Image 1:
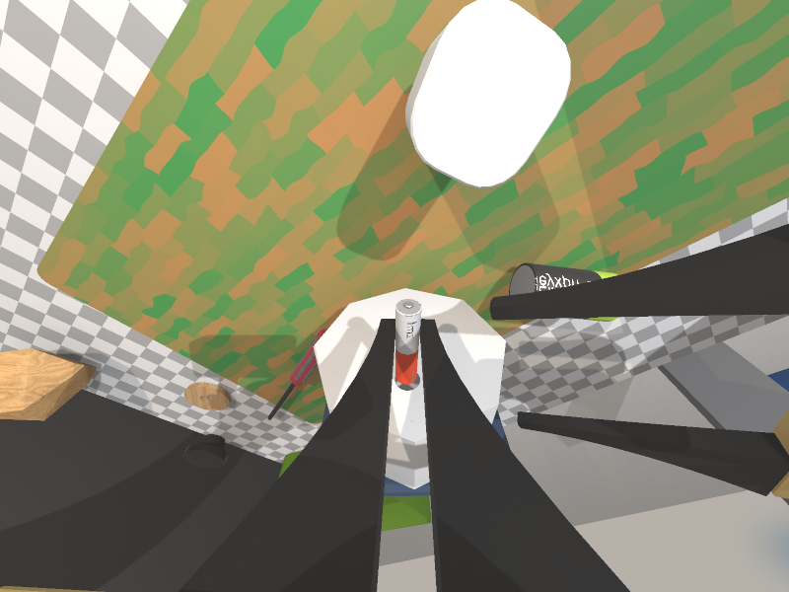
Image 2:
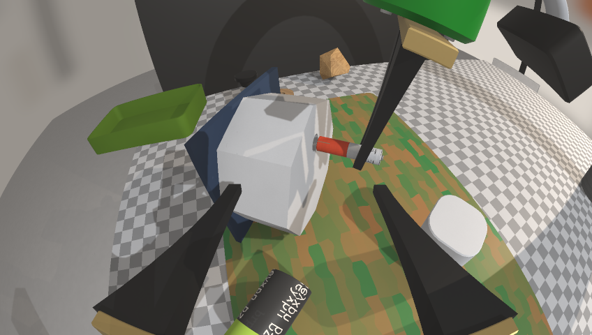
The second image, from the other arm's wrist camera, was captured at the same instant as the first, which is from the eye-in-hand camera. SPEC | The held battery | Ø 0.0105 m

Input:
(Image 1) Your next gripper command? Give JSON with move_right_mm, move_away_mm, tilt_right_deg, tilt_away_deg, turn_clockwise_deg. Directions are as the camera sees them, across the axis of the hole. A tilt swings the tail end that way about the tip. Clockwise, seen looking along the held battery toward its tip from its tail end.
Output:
{"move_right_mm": 0.7, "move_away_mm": -0.6, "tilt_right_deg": -2, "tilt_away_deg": 0, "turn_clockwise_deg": 0}
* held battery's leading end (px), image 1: [405, 375]
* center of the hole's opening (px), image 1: [407, 379]
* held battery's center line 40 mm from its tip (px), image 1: [408, 313]
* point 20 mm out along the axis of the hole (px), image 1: [407, 352]
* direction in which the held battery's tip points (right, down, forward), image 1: [0.00, 0.80, 0.60]
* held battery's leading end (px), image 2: [318, 143]
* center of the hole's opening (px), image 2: [315, 142]
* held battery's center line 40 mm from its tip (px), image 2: [375, 156]
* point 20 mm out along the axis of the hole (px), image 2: [343, 148]
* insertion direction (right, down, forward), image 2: [-0.93, -0.21, 0.31]
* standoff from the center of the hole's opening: 2.2 mm
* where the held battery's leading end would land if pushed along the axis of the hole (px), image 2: [315, 142]
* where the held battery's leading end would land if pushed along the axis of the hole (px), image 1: [406, 378]
